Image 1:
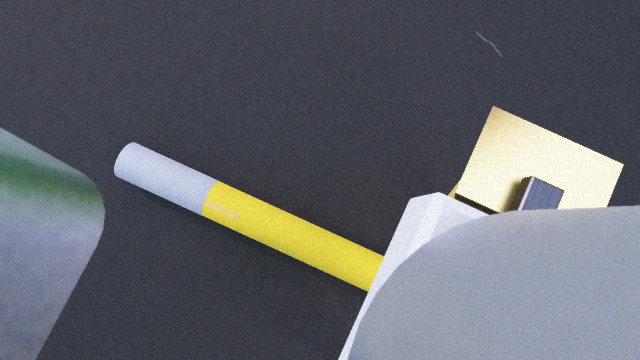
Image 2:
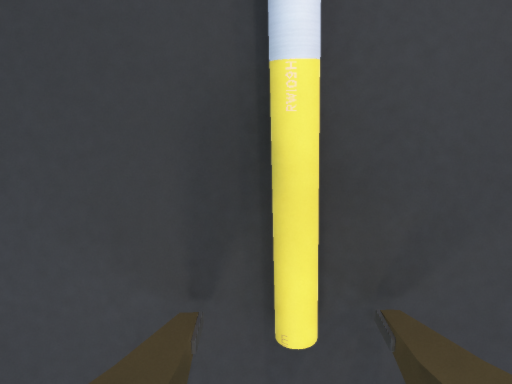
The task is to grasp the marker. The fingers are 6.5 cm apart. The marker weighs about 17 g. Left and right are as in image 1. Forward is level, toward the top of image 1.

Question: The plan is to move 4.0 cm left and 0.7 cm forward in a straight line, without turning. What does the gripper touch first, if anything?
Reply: Nothing
